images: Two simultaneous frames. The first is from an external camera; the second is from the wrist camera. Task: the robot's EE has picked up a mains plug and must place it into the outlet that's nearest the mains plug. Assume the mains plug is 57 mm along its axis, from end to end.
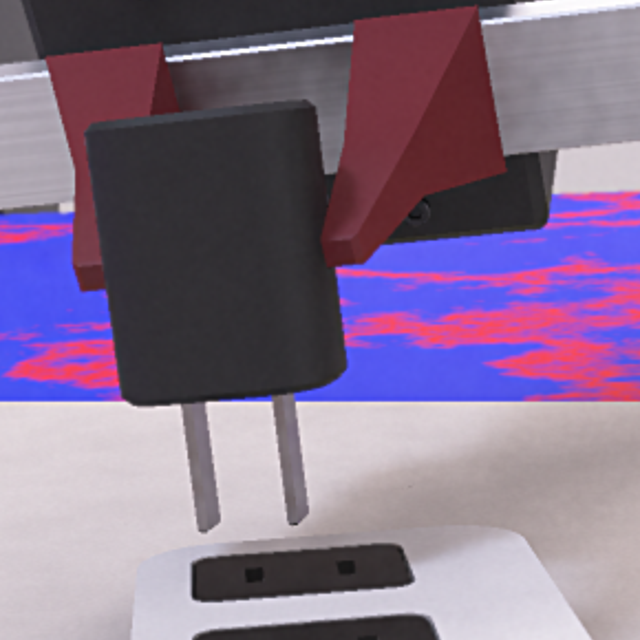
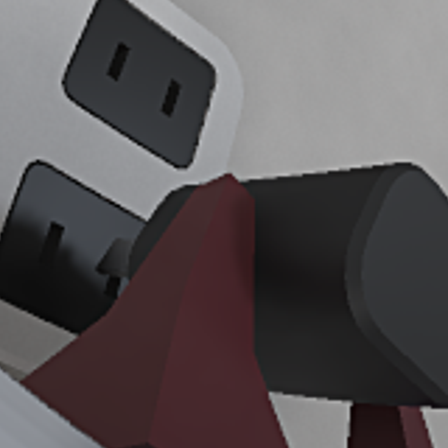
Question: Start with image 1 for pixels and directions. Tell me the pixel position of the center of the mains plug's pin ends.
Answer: [254, 524]

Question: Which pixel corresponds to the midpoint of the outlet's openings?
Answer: [300, 571]

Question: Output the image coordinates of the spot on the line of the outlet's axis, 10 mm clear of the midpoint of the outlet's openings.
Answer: [296, 500]

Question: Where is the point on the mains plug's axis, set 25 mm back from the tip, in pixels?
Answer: [230, 345]

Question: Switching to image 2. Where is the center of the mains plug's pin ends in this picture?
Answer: [133, 282]

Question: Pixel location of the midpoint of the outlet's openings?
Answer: [84, 261]

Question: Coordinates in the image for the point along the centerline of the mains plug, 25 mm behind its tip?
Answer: [242, 289]

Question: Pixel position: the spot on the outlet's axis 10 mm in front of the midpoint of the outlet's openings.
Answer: [116, 259]

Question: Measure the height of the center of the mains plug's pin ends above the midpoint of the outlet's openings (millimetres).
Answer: 6.7

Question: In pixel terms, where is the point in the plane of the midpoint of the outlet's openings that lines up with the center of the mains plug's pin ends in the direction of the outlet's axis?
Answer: [111, 283]

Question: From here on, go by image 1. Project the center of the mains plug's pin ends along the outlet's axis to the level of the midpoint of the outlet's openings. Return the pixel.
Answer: [257, 572]

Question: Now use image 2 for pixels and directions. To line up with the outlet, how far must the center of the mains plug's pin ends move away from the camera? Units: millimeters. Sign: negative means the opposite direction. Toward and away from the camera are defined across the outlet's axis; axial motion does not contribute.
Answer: -4.7

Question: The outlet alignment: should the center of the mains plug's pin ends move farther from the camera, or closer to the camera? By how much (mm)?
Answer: 4.7 mm closer

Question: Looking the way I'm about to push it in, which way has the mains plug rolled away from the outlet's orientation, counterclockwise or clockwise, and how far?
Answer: Clockwise, 17°.

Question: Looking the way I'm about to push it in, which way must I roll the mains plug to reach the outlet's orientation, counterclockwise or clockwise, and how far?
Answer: Counterclockwise, 17°.

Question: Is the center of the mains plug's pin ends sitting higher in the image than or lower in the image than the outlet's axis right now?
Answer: Lower

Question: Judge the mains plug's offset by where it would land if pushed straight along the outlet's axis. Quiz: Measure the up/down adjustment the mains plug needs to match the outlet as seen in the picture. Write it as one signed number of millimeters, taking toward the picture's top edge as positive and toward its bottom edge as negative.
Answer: +3.8 mm

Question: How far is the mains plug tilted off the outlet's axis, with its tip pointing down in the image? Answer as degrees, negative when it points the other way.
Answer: -4

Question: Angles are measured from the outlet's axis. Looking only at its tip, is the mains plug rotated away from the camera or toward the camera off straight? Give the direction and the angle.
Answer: Toward the camera, 2°

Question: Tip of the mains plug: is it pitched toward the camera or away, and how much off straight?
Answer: Toward, 2°

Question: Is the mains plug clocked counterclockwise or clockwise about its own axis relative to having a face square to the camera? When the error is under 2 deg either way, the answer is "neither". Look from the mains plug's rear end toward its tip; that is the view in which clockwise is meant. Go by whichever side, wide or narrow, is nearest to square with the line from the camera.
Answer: Clockwise
